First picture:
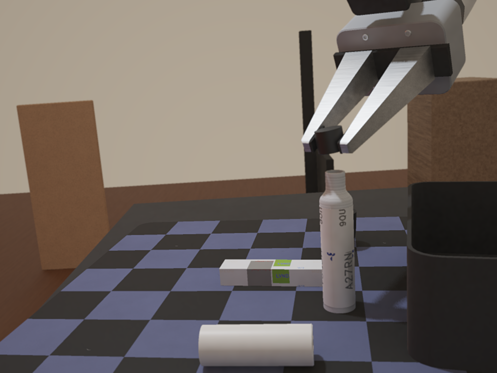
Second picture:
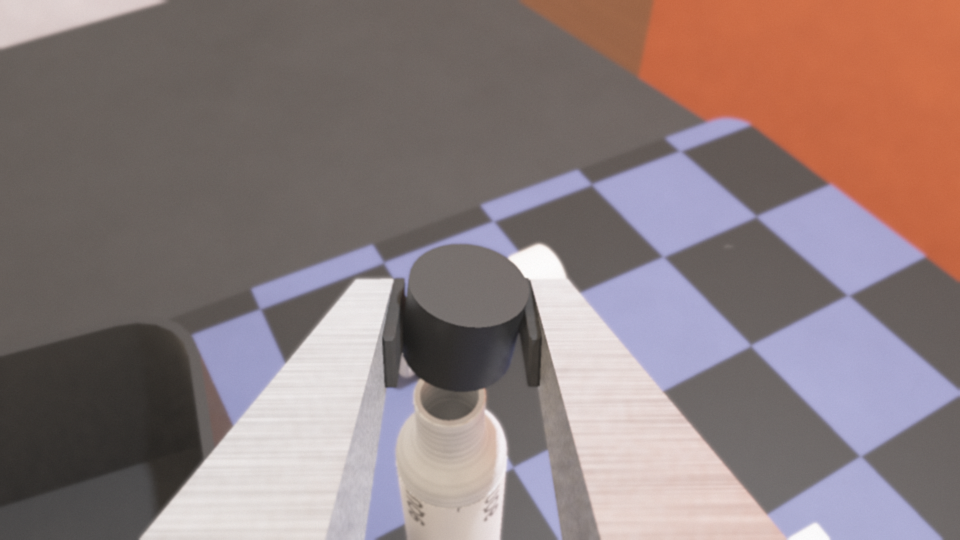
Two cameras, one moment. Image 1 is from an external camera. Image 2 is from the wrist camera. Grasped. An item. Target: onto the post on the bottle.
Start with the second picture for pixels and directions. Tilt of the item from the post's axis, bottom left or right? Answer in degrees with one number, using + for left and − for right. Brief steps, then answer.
Bottom at [456, 348]
10 mm back along its center line: [464, 306]
If it were straight, that would be at [456, 310]
The difference has a component of 8.8 px right
At about 6.45 px/mm, that's 8.8 / 6.45 = 1.4 mm
Its top leans asin(1.4 / 10) = 8° that way, so its bottom points left
Final answer: +8
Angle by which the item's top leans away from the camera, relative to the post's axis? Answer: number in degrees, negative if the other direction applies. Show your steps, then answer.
Bottom at [456, 348]
10 mm back along its center line: [464, 306]
If it were straight, that would be at [456, 310]
The difference has a component of 4.5 px farther from the camera
At about 4.99 px/mm, that's 4.5 / 4.99 = 0.9 mm
Its top leans asin(0.9 / 10) = 5° that way, so its bottom points closer to the camera
Final answer: +5
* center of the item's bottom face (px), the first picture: [332, 151]
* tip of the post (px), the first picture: [335, 171]
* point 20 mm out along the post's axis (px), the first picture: [334, 141]
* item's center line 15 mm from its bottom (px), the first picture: [327, 128]
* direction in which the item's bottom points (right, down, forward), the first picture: [0.23, 0.95, 0.20]
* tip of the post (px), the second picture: [449, 394]
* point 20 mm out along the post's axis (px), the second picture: [447, 325]
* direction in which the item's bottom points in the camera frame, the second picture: [-0.15, 0.74, 0.66]
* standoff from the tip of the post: 13.6 mm
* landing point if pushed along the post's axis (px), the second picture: [457, 393]
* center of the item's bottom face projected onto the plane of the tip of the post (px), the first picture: [333, 171]
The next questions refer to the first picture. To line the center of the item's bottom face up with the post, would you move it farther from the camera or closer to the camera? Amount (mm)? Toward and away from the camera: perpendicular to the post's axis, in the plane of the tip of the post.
closer, 0.5 mm
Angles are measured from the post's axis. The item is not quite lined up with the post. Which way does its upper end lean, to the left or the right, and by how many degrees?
To the left, 9°
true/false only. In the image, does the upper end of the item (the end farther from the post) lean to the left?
true
